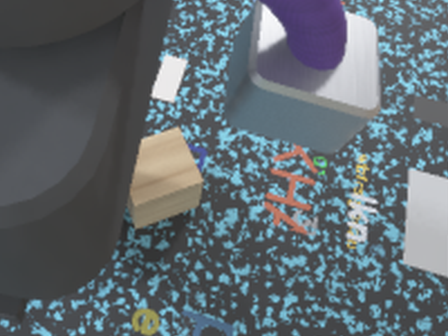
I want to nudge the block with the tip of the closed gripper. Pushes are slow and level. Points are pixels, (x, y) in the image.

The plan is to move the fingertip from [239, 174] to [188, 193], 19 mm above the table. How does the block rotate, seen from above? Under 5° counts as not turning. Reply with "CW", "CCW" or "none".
CW
